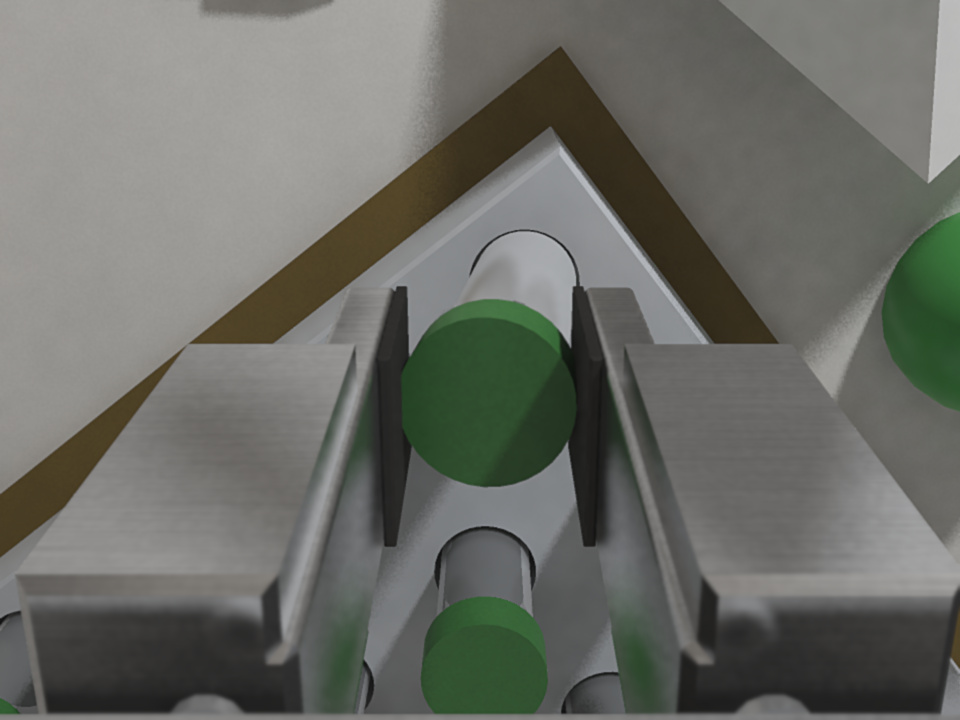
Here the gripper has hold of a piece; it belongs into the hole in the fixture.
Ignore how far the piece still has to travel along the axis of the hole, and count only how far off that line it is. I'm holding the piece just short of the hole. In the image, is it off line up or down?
up
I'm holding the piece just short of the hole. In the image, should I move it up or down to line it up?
down
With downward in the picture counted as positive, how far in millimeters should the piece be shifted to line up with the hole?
+2.7 mm
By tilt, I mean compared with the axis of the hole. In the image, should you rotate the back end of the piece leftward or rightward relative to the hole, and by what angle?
Rightward, 5.7°
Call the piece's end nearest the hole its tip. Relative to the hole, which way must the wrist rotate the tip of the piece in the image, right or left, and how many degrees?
Left, 5.7 degrees
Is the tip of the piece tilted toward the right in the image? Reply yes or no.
yes
